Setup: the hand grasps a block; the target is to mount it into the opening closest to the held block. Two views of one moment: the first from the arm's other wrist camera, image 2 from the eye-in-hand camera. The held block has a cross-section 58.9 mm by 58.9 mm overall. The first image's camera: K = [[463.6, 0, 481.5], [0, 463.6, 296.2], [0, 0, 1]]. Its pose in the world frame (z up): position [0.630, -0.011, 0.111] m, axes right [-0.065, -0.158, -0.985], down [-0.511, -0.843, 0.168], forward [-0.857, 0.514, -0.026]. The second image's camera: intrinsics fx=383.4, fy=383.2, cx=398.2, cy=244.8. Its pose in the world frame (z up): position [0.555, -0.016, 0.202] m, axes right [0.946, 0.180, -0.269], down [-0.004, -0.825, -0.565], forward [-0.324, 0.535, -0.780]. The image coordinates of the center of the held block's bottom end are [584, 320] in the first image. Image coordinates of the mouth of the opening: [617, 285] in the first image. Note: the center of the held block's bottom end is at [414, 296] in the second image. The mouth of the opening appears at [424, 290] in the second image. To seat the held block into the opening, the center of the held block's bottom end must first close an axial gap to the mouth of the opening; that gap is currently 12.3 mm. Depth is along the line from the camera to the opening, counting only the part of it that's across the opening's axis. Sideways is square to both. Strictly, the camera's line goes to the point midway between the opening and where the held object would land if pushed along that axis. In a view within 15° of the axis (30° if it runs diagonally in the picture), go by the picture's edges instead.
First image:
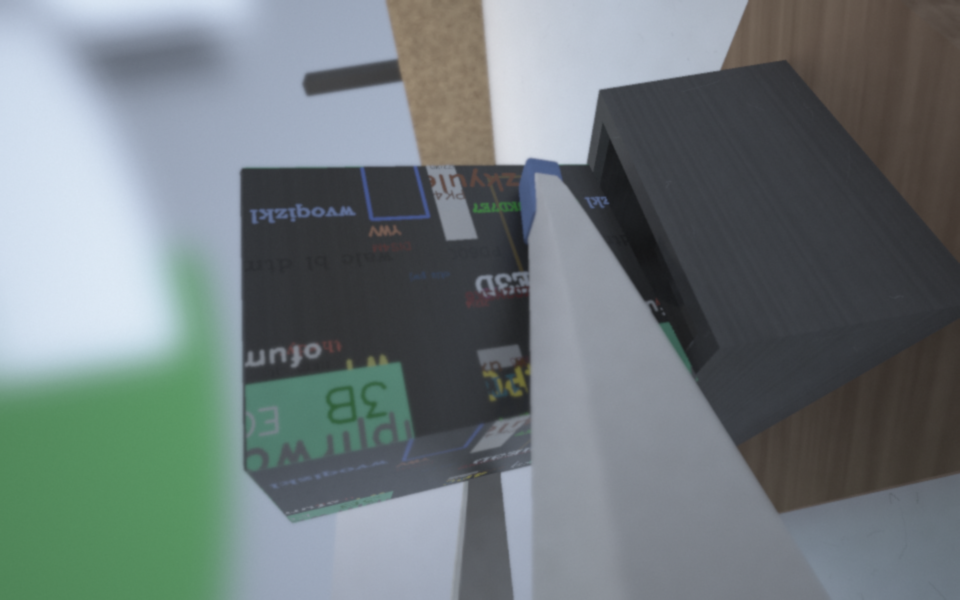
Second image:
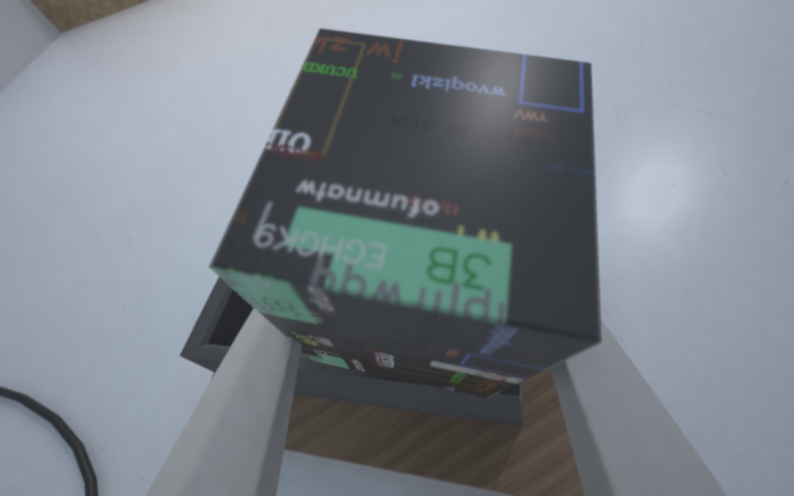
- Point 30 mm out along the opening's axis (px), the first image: [514, 303]
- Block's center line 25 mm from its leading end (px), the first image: [500, 332]
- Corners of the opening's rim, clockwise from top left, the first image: [603, 132], [691, 331], [629, 417], [578, 262]
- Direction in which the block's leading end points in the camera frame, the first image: [0.94, -0.10, 0.32]
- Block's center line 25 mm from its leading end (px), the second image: [416, 269]
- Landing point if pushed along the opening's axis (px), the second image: [421, 311]
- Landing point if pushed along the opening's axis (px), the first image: [627, 313]
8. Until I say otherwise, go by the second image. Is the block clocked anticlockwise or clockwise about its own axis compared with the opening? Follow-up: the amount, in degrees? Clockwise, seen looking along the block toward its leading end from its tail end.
2 degrees clockwise
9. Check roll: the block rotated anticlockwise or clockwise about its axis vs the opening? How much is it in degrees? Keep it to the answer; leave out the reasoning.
2 degrees clockwise
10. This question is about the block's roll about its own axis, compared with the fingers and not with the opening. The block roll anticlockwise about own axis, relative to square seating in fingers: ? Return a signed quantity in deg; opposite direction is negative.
-12
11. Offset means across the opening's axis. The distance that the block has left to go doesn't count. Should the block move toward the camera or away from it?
away
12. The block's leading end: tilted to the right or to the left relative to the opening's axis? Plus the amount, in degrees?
11 degrees left
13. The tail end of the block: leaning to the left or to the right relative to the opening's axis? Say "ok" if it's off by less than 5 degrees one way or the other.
Right
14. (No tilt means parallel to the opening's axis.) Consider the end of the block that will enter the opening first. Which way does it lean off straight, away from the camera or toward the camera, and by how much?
Away from the camera, 14°
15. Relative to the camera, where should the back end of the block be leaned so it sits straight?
Away from the camera
